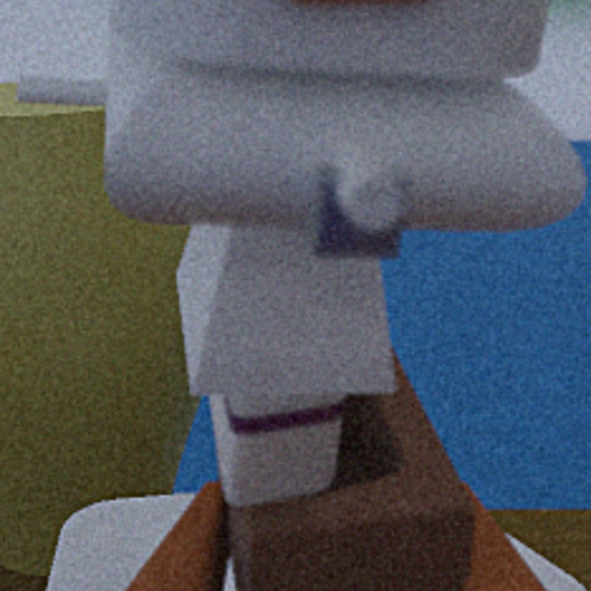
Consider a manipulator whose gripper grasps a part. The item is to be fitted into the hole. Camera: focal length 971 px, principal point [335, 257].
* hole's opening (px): [328, 418]
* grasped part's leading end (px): [266, 436]
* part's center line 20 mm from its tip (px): [281, 278]
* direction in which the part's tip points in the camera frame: [-0.11, 0.91, 0.41]
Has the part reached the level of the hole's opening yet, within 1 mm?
yes
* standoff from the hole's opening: 0.7 mm
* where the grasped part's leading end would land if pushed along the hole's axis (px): [266, 441]
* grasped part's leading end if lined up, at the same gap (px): [328, 413]
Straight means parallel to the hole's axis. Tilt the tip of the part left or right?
Right
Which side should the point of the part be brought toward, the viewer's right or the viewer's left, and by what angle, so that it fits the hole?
The viewer's right, 5°
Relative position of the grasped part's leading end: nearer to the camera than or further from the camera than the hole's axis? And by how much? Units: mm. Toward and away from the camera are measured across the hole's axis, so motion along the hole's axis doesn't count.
4.5 mm nearer
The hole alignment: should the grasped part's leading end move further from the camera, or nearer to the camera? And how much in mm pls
4.5 mm further
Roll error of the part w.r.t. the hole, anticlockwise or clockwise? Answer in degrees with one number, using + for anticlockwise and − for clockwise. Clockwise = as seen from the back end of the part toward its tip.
-1
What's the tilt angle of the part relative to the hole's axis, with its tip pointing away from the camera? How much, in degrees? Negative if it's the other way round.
-1
